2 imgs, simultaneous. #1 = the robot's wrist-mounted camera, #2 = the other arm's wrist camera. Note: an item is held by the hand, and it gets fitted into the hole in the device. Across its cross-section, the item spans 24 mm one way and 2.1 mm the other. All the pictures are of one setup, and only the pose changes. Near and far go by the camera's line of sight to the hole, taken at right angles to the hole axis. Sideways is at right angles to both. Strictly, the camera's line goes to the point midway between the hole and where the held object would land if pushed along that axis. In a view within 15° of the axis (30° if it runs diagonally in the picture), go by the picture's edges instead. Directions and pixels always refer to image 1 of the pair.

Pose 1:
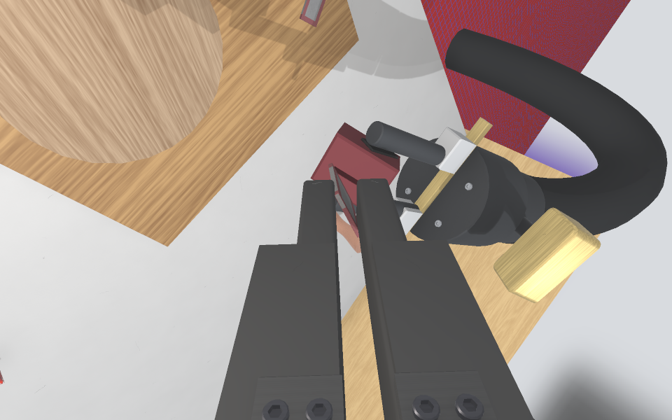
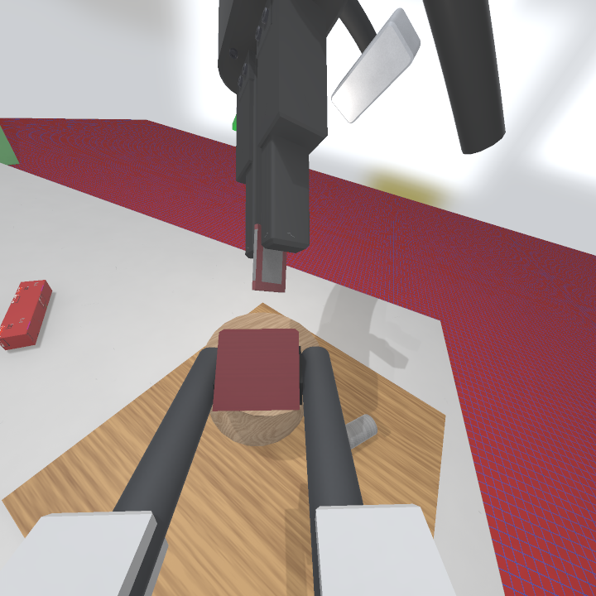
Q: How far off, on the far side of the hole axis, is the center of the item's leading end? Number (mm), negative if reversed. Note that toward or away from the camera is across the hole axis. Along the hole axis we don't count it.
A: -4.9
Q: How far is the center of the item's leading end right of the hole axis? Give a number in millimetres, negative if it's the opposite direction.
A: -5.0
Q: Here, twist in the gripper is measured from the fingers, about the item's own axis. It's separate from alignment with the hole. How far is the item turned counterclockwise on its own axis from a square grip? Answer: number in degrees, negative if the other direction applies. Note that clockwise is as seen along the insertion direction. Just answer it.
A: 24.4

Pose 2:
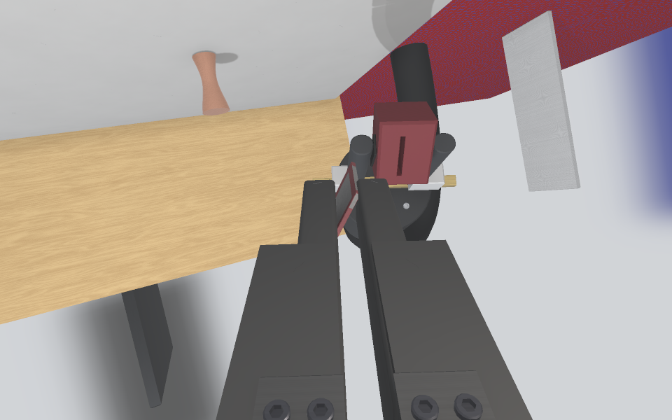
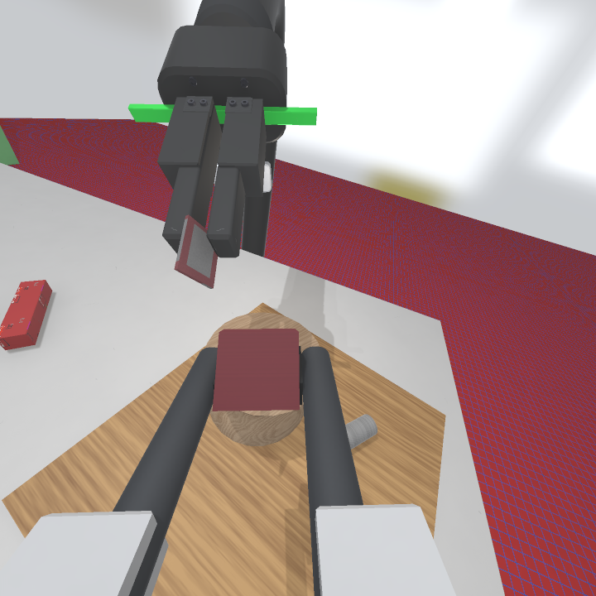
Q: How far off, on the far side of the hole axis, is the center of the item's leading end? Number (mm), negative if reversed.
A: -9.3
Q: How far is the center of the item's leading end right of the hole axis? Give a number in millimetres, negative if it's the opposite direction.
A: -32.4
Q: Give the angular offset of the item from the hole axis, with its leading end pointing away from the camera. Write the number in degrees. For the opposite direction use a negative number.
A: 5.5
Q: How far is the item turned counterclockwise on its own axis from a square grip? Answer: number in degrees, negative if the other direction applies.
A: -24.4

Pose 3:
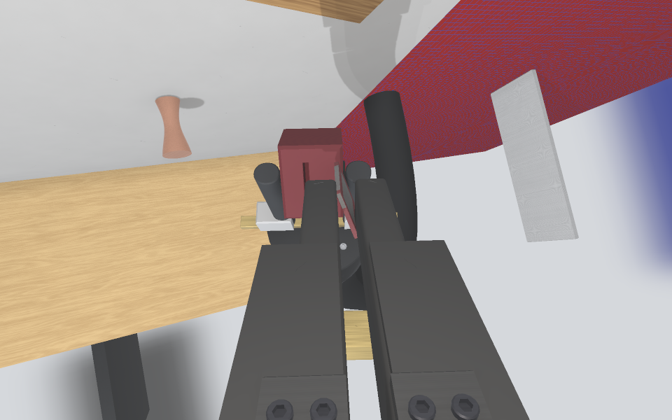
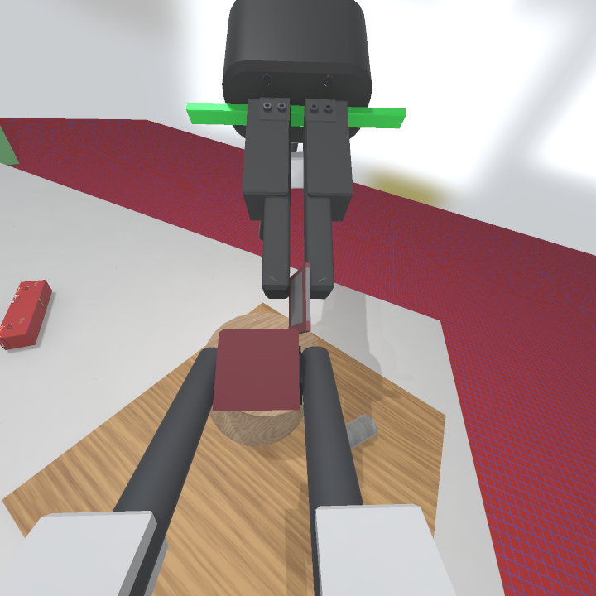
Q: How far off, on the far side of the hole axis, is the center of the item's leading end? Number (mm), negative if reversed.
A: -2.4
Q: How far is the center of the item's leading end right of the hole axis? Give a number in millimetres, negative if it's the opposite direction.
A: 18.6
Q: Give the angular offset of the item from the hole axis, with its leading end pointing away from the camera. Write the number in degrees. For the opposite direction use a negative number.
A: -2.3
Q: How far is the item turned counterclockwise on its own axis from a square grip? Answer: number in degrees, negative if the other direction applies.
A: 19.4

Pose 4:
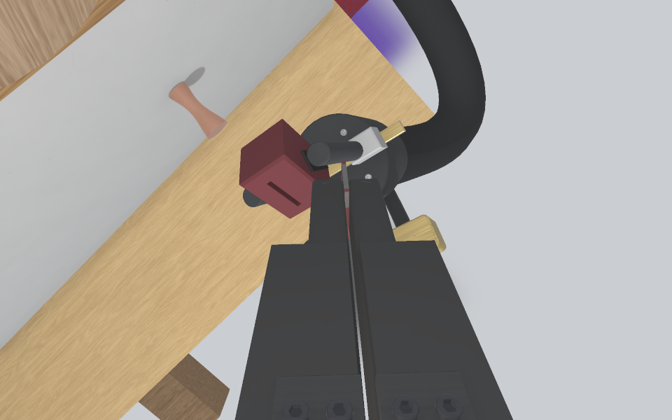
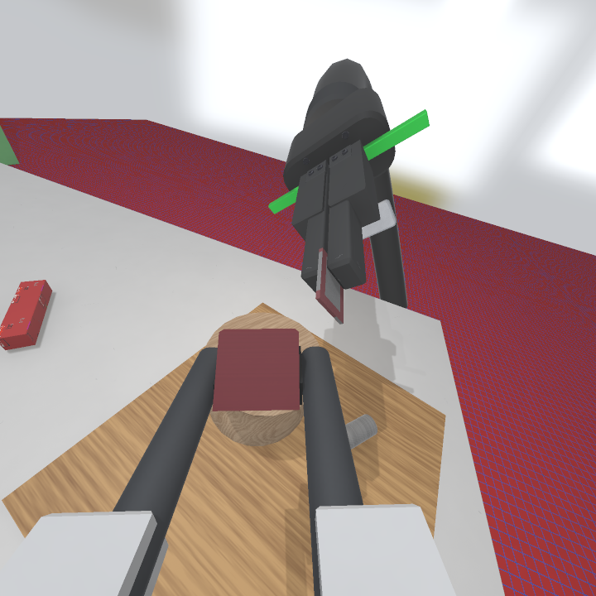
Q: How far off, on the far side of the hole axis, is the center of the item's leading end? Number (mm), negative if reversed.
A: -14.2
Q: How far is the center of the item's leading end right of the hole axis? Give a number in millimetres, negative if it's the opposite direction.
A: 30.8
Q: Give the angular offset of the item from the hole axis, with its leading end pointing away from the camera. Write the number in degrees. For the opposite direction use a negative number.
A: 19.9
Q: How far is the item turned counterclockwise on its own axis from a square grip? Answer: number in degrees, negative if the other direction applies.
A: 0.0
